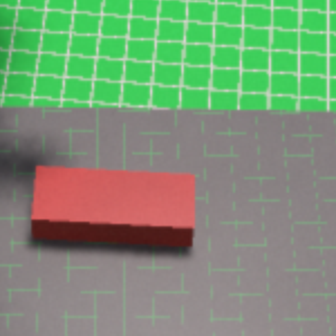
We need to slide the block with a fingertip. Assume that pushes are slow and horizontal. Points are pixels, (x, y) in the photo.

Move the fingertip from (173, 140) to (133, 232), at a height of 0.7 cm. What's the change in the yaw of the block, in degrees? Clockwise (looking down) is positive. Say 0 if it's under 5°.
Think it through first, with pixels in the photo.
In the photo, it goes mostly down.
The center of mass is at (113, 206).
The push's line passes right of the center of mass.
Pushing down, right of the center of mass, turns it clockwise.
Answer: 40
